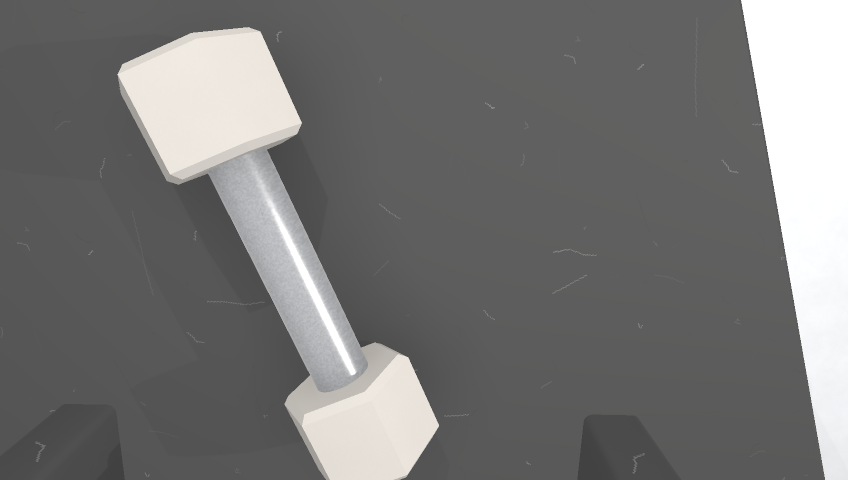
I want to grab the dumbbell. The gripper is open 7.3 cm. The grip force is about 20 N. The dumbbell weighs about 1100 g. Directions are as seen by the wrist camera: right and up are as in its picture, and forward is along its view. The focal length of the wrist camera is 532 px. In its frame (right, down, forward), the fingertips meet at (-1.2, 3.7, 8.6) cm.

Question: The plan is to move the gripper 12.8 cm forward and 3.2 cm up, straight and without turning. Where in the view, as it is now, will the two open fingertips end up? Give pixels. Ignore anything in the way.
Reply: (302, 250) and (484, 254)

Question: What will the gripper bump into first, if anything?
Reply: The dumbbell
